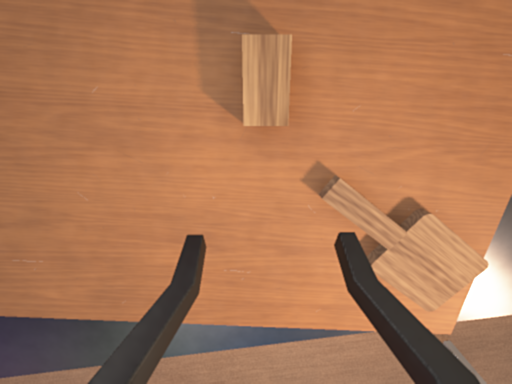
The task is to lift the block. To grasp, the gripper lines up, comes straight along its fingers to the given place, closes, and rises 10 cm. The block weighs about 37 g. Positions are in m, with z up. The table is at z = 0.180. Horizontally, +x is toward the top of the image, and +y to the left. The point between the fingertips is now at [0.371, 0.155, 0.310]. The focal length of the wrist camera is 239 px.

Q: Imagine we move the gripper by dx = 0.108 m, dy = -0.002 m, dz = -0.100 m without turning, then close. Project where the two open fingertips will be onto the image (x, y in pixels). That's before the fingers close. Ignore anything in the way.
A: [223, 42] and [310, 41]

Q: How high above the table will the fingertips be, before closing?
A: 0.031 m

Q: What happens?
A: The fingers miss it, and close on air.
